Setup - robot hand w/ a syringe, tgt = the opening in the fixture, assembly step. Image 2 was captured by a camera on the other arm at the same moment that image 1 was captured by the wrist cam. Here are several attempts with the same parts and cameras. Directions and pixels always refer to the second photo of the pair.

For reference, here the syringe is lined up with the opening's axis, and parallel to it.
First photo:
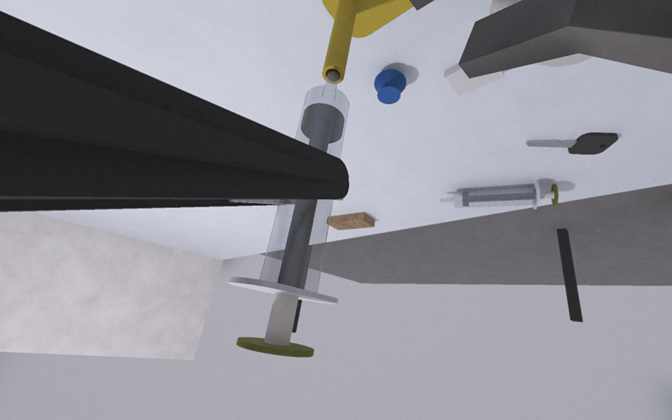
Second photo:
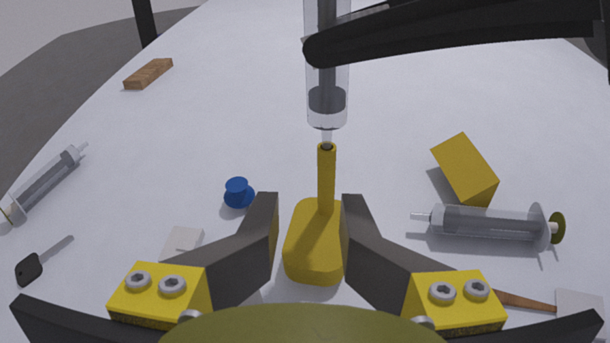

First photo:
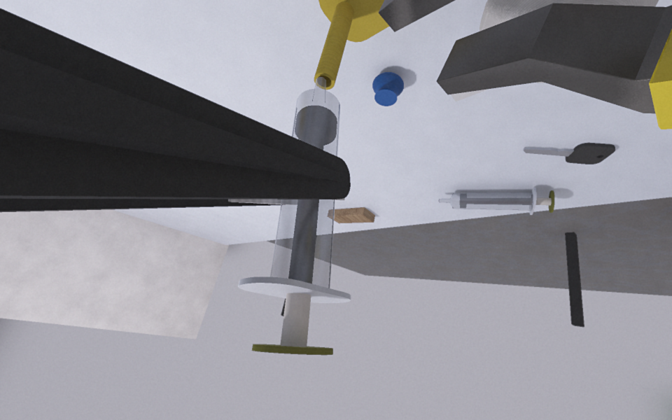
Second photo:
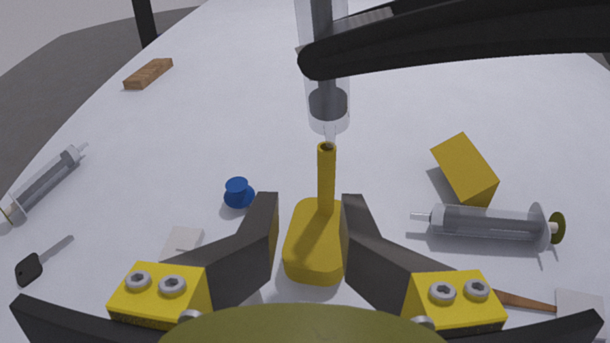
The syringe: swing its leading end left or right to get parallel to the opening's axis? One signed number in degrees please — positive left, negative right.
+3
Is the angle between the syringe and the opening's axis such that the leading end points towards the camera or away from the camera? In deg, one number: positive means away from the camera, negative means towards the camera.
+10

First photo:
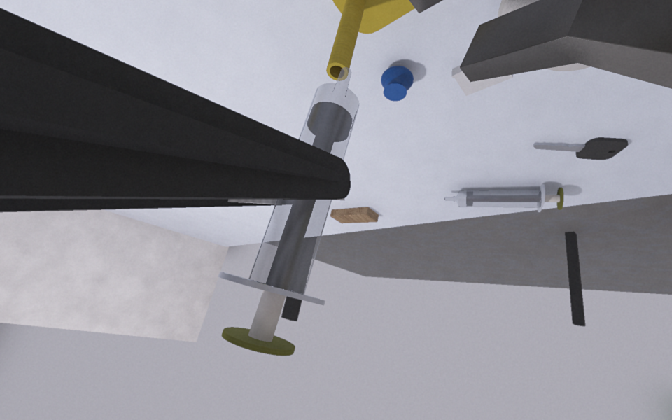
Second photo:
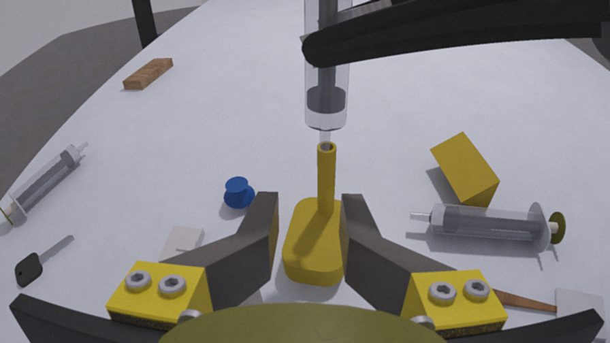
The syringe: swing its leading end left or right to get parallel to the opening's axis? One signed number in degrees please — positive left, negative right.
-1
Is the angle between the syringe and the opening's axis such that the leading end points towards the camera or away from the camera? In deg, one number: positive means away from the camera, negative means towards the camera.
-4

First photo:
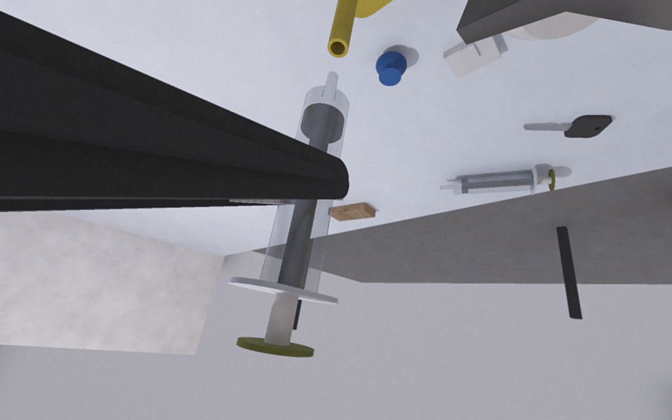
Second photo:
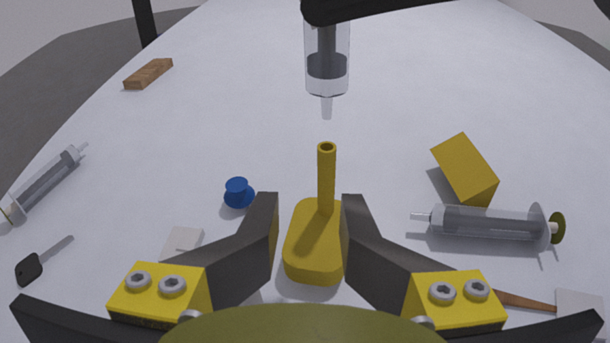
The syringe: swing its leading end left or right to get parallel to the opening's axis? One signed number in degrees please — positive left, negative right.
0
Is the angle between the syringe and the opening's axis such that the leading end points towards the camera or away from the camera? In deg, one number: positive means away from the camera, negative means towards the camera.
0

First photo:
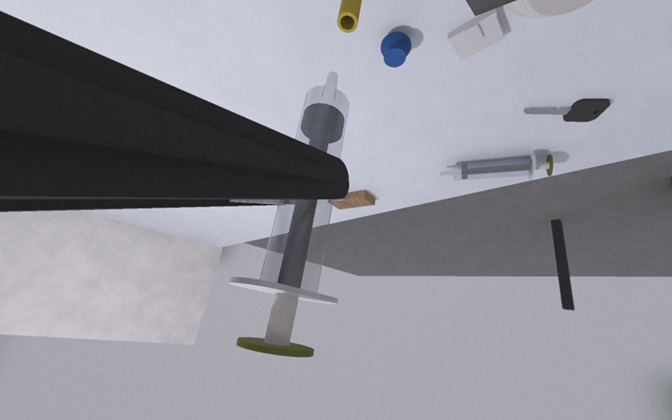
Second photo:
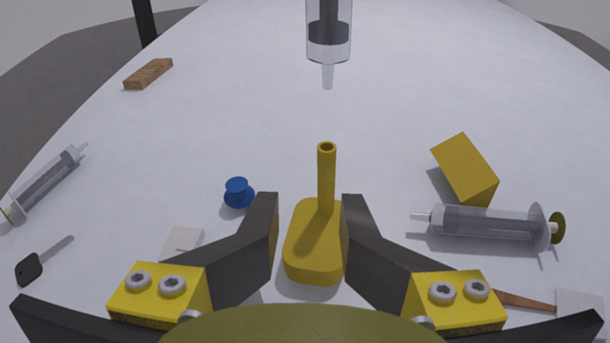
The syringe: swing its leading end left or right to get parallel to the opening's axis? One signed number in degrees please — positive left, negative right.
-1
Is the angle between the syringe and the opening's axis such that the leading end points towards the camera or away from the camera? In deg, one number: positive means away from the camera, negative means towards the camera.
+1
